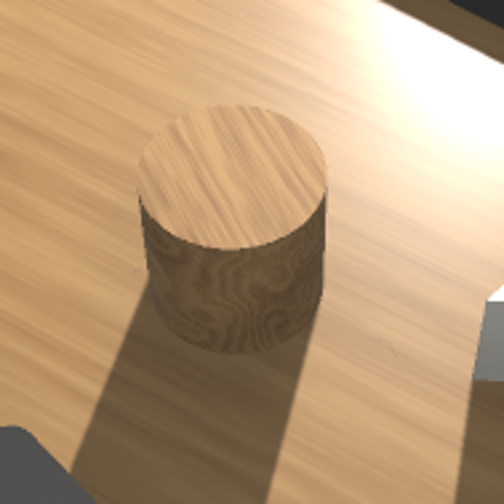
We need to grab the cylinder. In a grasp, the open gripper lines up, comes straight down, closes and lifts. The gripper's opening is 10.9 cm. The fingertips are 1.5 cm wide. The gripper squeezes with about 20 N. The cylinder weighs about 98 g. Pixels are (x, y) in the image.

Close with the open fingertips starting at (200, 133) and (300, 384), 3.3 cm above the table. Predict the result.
It's held firmly, and lifts cleanly.
